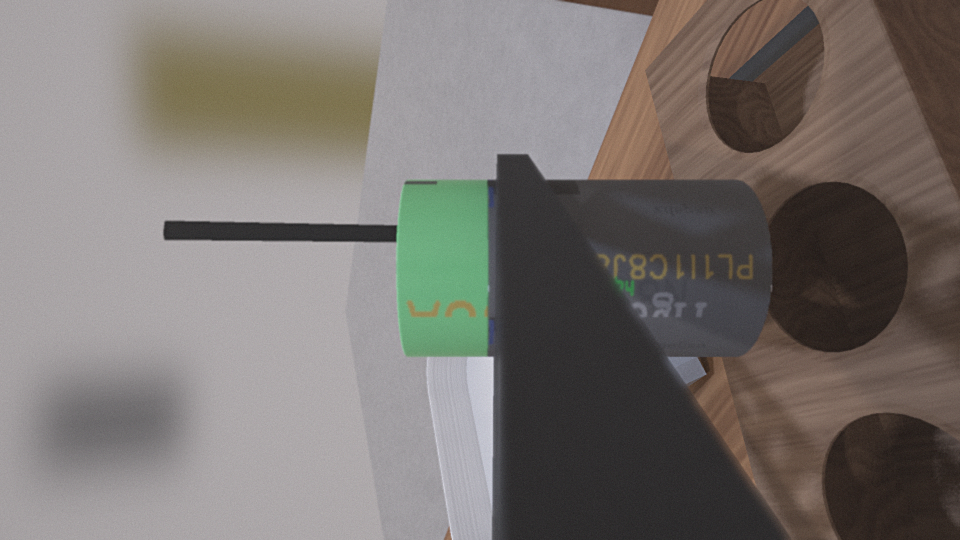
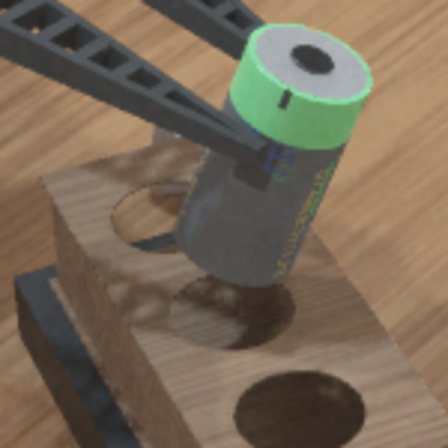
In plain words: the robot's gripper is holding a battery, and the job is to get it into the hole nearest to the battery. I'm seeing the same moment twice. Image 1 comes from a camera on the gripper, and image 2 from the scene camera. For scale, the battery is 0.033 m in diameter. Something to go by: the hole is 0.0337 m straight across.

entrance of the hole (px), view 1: (820, 267)
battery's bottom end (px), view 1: (732, 268)
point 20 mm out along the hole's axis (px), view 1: (740, 267)
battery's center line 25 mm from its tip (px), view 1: (599, 268)
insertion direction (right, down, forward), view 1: [0.93, -0.01, 0.36]
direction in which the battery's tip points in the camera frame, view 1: [1.00, 0.00, 0.00]
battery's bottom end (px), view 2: (233, 245)
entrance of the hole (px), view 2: (232, 307)
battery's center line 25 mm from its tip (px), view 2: (264, 172)
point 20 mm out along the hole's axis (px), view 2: (229, 248)
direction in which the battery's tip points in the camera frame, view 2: [-0.36, 0.79, 0.49]
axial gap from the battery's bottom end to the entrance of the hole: 21 mm
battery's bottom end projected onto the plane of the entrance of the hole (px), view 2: (236, 307)
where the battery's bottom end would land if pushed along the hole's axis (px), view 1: (815, 267)
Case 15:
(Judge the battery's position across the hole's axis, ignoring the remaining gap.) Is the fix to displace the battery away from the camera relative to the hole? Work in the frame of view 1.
No
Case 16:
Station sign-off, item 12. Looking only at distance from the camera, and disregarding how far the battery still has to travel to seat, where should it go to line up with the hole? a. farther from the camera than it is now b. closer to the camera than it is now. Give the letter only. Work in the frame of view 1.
b
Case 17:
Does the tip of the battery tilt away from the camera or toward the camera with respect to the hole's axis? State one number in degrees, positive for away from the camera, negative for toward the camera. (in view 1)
-21
